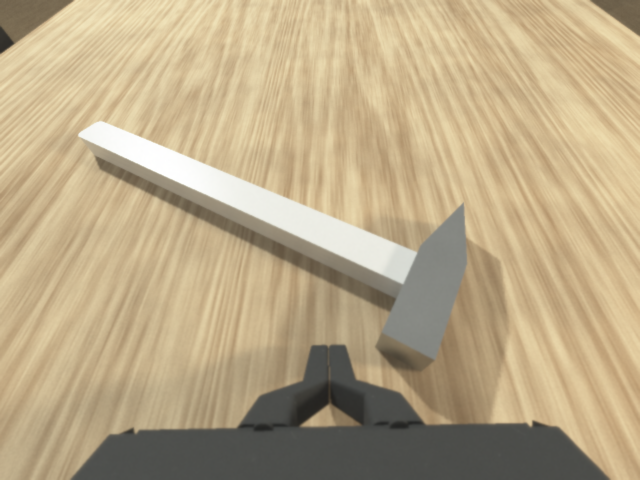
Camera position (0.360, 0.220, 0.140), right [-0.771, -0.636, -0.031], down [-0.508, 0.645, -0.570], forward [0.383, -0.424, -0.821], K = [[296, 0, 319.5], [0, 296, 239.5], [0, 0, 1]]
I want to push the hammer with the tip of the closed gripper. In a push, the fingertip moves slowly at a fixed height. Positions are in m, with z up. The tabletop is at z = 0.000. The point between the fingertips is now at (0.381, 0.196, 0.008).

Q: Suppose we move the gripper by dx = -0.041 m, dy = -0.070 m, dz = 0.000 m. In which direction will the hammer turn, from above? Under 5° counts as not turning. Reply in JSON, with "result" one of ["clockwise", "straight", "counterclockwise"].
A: {"result": "counterclockwise"}
